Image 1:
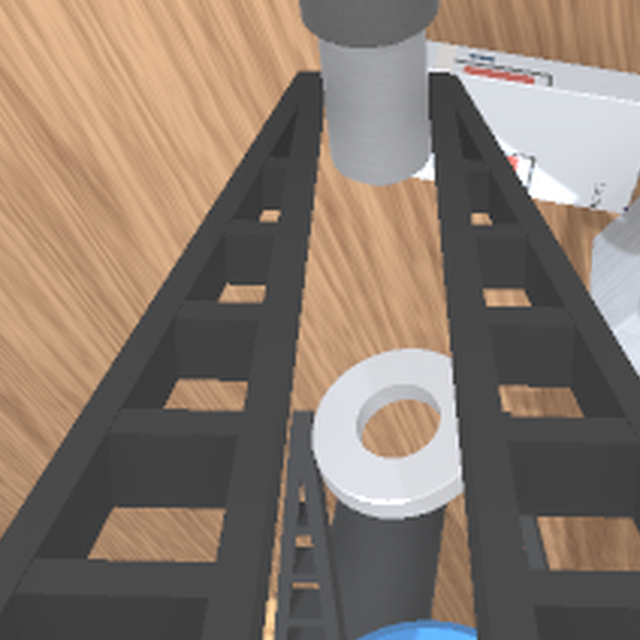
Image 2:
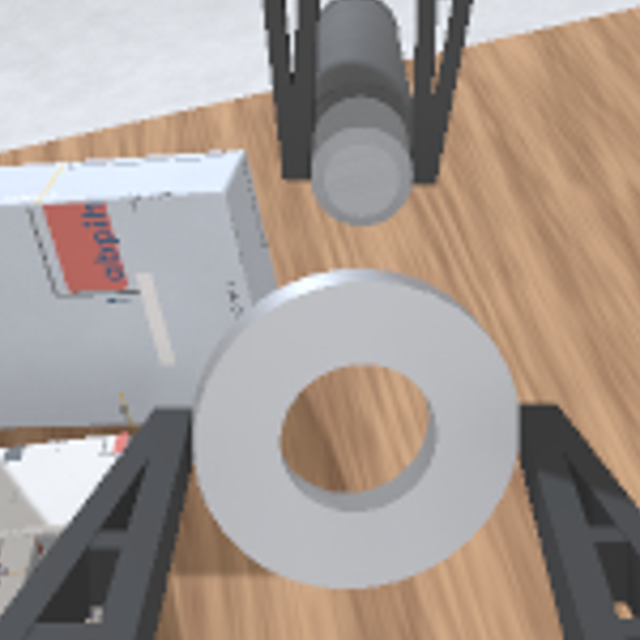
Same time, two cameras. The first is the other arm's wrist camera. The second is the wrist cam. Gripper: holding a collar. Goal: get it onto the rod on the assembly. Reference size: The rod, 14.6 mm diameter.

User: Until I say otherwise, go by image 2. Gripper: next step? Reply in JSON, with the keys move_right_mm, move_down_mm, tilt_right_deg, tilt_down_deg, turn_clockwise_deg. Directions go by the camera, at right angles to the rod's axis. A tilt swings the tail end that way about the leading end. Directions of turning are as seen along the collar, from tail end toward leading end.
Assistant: {"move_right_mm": 1.5, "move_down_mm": -8.1, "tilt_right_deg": -9, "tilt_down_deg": 0, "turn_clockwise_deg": 0}
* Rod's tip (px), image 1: (382, 160)
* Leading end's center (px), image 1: (398, 420)
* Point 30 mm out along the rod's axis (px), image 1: (393, 305)
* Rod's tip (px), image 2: (361, 180)
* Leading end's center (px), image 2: (352, 421)
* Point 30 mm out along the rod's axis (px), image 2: (363, 239)
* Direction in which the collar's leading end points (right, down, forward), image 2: [-0.14, -0.26, 0.96]
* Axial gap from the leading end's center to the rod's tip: 68.6 mm
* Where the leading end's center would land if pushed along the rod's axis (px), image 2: (350, 235)
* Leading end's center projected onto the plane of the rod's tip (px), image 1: (373, 125)
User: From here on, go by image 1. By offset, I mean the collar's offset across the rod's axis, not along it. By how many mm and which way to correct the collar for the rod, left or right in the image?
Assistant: 0.9 mm right
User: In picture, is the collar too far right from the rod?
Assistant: No
